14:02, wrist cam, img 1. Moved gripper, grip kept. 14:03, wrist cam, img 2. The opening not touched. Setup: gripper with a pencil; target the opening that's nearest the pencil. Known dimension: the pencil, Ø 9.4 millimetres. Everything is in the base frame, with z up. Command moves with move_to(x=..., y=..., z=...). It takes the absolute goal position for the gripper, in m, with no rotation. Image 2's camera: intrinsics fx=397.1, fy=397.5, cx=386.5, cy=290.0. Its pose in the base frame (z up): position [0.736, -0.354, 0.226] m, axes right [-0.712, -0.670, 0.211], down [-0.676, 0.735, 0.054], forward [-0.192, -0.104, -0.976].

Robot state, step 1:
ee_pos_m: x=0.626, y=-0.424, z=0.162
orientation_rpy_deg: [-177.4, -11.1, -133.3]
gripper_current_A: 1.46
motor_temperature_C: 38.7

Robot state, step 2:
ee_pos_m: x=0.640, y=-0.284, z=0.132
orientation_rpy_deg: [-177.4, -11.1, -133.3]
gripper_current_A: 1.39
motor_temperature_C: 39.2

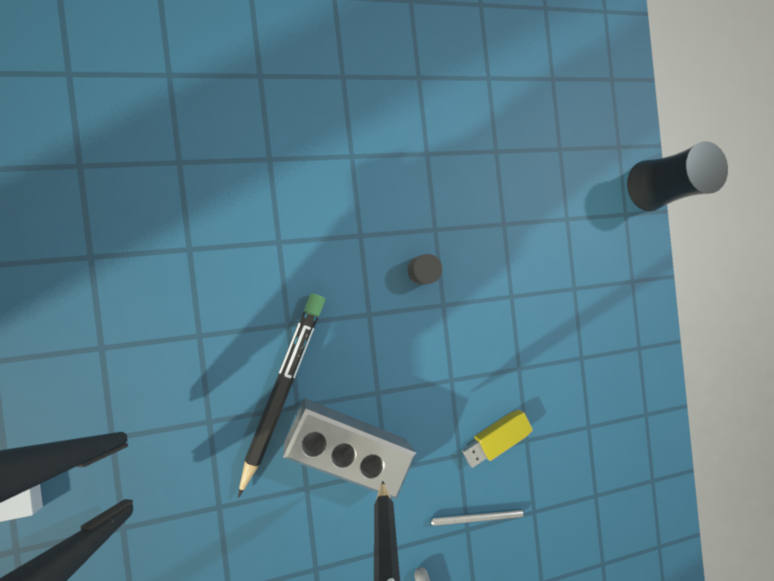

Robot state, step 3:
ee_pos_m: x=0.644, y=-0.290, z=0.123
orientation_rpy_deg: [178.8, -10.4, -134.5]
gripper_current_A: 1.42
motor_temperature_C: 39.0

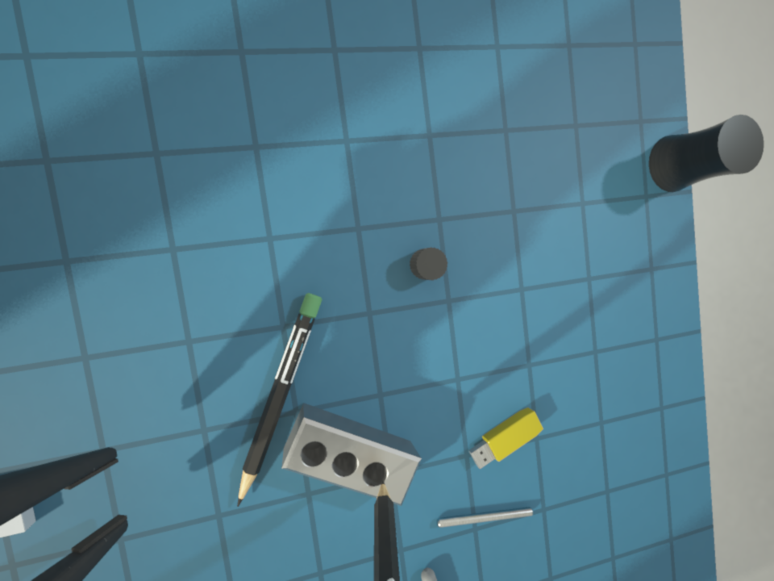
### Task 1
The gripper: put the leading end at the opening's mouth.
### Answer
move_to(x=0.649, y=-0.290, z=0.121)

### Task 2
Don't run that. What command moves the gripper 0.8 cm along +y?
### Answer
move_to(x=0.644, y=-0.282, z=0.123)
